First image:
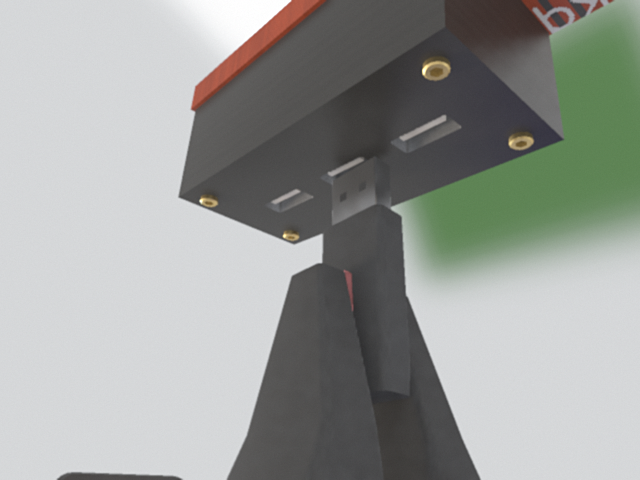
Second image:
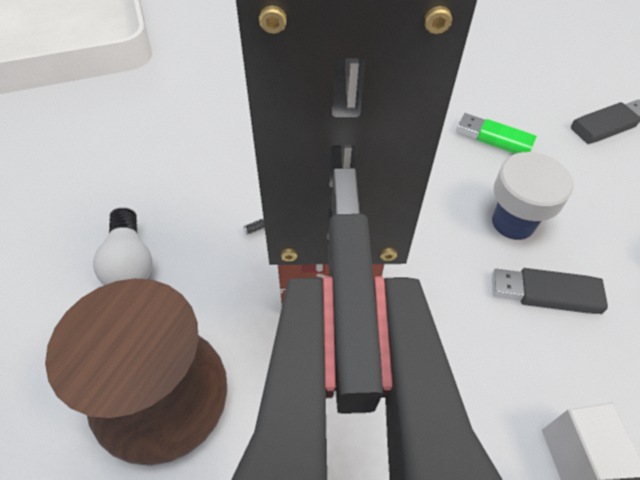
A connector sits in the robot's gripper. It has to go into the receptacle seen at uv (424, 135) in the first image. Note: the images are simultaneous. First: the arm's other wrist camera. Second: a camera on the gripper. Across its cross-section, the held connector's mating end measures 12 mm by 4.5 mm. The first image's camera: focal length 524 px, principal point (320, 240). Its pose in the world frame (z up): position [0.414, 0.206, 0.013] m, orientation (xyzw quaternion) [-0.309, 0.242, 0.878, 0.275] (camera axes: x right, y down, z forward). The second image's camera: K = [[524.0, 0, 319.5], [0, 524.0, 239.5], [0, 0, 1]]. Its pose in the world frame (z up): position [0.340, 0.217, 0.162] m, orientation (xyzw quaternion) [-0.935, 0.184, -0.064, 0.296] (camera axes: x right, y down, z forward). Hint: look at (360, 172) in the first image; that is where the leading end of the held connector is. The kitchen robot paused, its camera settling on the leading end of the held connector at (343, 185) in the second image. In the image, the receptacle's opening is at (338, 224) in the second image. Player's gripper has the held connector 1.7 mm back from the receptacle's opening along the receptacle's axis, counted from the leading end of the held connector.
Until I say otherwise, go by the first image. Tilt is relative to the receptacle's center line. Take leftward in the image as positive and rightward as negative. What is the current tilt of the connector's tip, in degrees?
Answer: 3°
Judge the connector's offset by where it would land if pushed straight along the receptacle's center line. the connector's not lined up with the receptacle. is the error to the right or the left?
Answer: to the left
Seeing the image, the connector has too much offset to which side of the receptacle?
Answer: The left
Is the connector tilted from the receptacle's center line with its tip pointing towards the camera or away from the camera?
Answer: away
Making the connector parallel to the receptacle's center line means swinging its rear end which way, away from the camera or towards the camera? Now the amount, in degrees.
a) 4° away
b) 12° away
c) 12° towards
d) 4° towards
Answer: a
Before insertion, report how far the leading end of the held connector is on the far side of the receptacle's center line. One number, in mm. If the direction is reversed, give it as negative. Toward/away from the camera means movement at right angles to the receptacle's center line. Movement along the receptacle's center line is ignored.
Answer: 10
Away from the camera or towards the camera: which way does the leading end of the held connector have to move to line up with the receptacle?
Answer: towards
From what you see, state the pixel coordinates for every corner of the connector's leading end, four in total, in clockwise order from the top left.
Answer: (332, 180), (374, 155), (389, 165), (347, 188)
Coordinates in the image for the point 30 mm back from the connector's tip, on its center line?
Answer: (362, 311)
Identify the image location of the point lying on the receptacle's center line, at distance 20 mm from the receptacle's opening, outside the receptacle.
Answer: (426, 233)
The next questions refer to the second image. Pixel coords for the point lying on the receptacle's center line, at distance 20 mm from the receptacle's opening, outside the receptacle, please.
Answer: (342, 298)
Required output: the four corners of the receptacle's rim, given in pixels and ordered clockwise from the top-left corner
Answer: (328, 208), (351, 208), (348, 240), (327, 240)
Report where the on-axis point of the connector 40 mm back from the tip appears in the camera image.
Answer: (356, 372)
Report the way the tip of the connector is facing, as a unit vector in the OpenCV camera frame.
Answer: [-0.04, -0.86, 0.50]
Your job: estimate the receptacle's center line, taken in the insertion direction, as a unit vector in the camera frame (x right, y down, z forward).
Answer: [-0.01, -0.82, 0.58]
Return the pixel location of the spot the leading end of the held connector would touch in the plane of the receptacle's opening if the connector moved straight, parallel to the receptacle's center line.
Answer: (342, 179)
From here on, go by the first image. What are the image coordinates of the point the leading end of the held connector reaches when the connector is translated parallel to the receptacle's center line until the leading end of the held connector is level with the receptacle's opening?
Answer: (360, 165)
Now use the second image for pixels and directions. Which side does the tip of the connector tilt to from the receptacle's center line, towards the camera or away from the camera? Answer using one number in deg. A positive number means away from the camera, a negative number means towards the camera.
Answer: -5
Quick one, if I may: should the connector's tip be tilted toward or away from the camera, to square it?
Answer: Away
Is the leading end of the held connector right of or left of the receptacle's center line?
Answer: right
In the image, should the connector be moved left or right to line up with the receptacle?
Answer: Left
